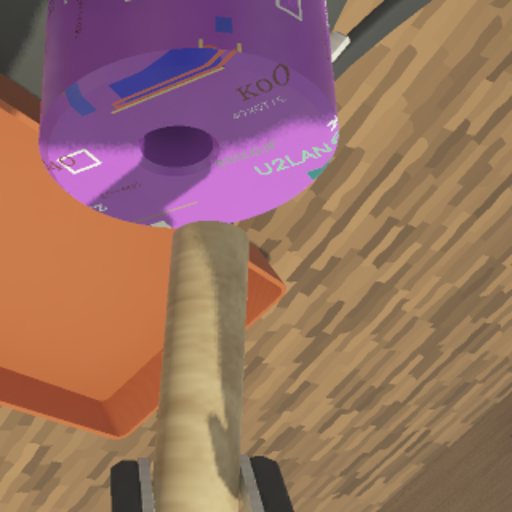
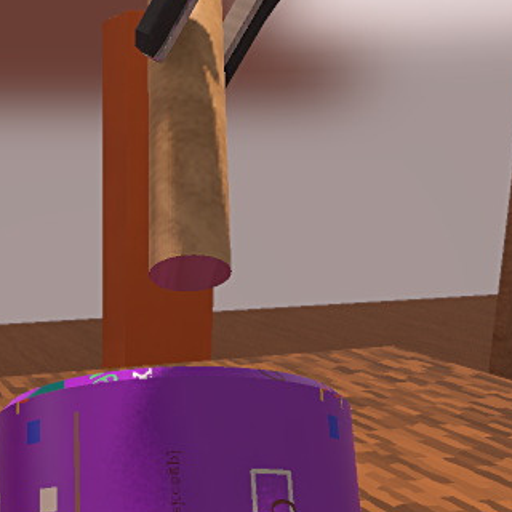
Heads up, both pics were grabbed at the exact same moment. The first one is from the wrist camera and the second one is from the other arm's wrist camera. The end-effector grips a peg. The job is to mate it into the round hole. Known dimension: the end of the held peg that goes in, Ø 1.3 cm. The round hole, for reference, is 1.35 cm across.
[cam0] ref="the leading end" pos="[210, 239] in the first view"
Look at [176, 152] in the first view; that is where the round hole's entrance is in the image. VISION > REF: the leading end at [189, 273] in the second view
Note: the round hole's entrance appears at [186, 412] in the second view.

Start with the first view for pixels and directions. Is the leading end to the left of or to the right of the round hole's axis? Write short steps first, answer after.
Leading end at [210, 239], round hole at [176, 152]
Gap along the axis ≈ 20.9 mm
Pushed straight in, it lands at [207, 137]
Its miss has a component of 31.4 px to the right
Scale that way ≈ 5.53 px/mm
Offset = 31.4 / 5.53 = 5.7 mm
=> Right
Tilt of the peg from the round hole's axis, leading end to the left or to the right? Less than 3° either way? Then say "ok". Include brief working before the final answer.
Leading end at [210, 239]
30 mm back along its center line: [200, 408]
If it were straight, that would be at [214, 408]
The difference has a component of 14.8 px to the left
At about 6.45 px/mm, that's 14.8 / 6.45 = 2.3 mm
Its rear end leans asin(2.3 / 30) = 4° that way, so its leading end points to the right
=> Right
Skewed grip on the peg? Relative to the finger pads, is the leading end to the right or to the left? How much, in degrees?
7° right
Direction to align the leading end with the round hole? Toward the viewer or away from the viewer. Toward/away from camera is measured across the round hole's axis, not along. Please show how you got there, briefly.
The first view: leading end at [210, 239], round hole at [176, 152]
The second view: leading end at [189, 273], round hole at [186, 412]
Let g be the gap along the axis, d the offset away from the first view's camera, and s the offset to the right in the first view
s ≈ 5.7 mm
In the first view it looks 14.8 mm out along the axis: 0.82 g + 0.57 d - 0.01 s = 14.8
In the second view it looks 1.7 mm across the axis (right is positive): -0.93 d - 0.37 s = 1.7
Solving: g = 21.0 mm, d = -4.1 mm
=> Away
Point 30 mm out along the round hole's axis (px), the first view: [177, 299]
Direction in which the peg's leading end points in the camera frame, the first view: [0.10, -0.92, 0.38]
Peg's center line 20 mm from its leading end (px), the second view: [187, 164]
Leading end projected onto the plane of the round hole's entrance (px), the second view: [196, 401]
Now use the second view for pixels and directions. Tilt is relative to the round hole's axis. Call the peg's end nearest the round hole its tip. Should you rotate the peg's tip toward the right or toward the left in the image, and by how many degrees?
Toward the right, 2°
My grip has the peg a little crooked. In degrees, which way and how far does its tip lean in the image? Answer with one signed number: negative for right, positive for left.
2°
